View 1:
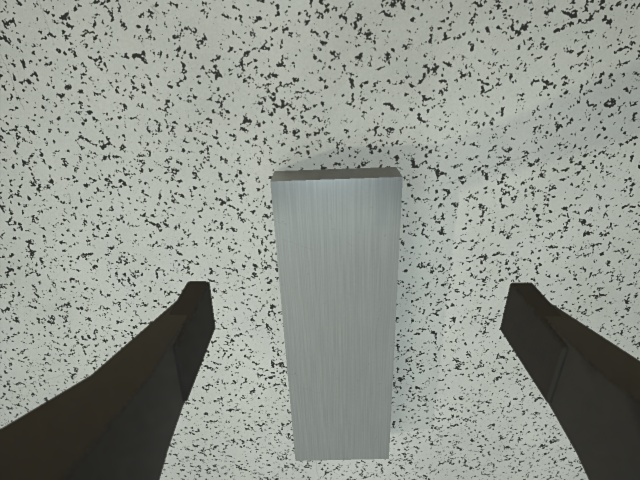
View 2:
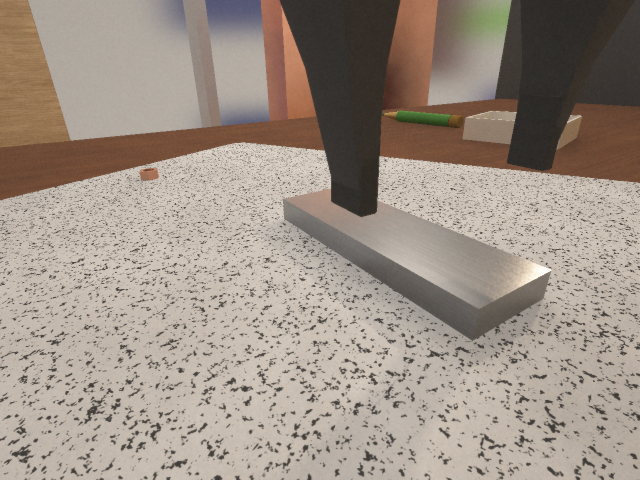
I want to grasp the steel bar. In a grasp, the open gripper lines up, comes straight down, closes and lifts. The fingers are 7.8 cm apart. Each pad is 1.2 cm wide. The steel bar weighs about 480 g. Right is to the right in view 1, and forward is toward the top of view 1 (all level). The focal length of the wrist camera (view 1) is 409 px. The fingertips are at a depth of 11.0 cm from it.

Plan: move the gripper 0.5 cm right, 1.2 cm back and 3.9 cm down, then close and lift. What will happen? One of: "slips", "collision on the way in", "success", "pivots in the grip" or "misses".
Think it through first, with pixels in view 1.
Open fingertips: [256, 273] and [468, 274]
Their height above the table: 0.3 cm
Way in: clear.
The fingers overlap it by 0.9 cm from their tips.
Width at the pads: 4.0 cm
Once gripped, the pads press on it head-on.
Weight: about 480 g
Center of mass: [339, 333], 2.4 cm horizontally from the middle of where it's gripped
The pads can hold that.
Answer: success
